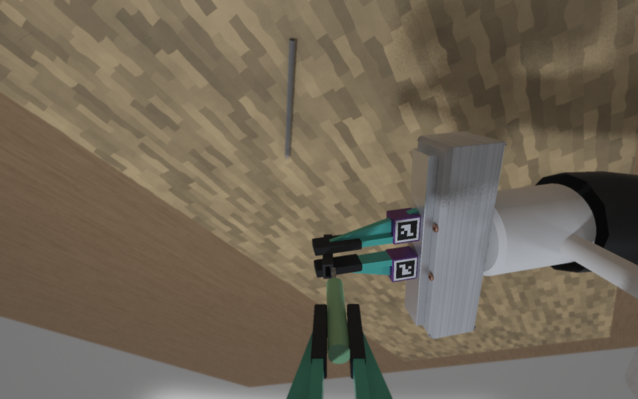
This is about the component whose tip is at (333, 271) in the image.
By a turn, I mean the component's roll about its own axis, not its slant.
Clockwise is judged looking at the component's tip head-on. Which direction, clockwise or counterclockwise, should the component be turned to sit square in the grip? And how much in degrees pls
0°
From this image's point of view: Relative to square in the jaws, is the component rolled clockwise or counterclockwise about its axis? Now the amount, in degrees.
0°
